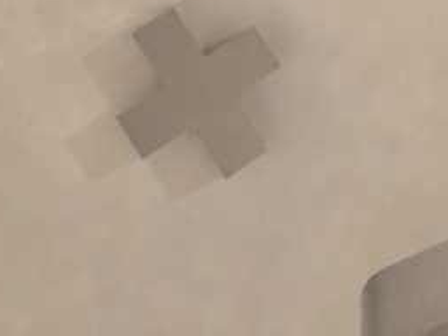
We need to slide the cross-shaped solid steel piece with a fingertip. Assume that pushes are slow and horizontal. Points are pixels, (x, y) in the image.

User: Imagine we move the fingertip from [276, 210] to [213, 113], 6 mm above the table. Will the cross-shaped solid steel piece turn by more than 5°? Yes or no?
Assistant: No
